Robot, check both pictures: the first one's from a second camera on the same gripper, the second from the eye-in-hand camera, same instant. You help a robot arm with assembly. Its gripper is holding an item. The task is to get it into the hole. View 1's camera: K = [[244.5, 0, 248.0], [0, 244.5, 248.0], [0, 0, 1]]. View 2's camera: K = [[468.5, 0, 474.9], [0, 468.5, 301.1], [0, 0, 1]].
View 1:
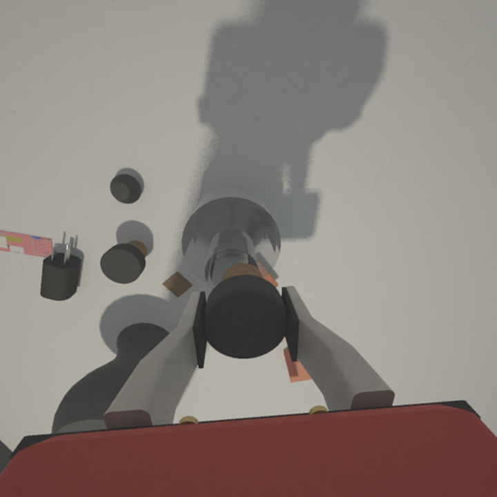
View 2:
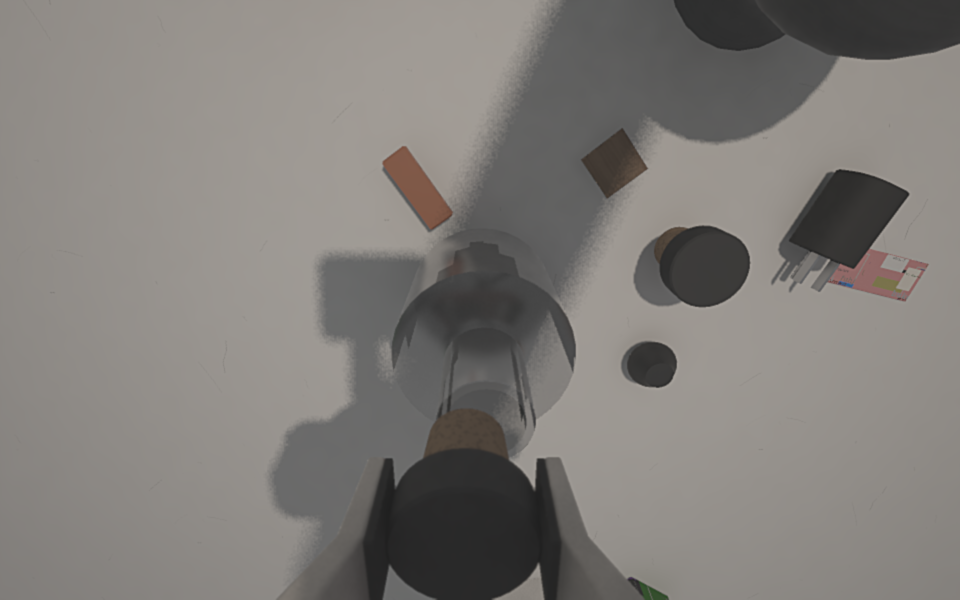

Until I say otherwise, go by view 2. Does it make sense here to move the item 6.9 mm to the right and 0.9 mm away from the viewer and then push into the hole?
Yes. It's already straight, so go ahead.
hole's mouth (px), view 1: (231, 273)
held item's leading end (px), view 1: (242, 281)
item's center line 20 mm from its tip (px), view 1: (243, 299)
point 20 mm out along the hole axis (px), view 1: (231, 288)
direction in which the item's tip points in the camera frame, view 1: [-0.06, -0.37, 0.93]
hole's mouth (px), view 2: (486, 424)
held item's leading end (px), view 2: (466, 440)
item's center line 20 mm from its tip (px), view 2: (465, 483)
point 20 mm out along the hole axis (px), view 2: (487, 461)
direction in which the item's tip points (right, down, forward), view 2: [0.00, -0.37, 0.93]
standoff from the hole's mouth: 10.5 mm
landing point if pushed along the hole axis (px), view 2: (467, 421)
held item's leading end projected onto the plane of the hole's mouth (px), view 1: (242, 273)
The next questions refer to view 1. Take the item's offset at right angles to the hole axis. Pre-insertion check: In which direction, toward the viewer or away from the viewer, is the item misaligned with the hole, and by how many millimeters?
Away from the viewer, 0.8 mm
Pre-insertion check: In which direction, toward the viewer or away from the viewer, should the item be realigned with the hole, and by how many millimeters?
Toward the viewer, 0.8 mm
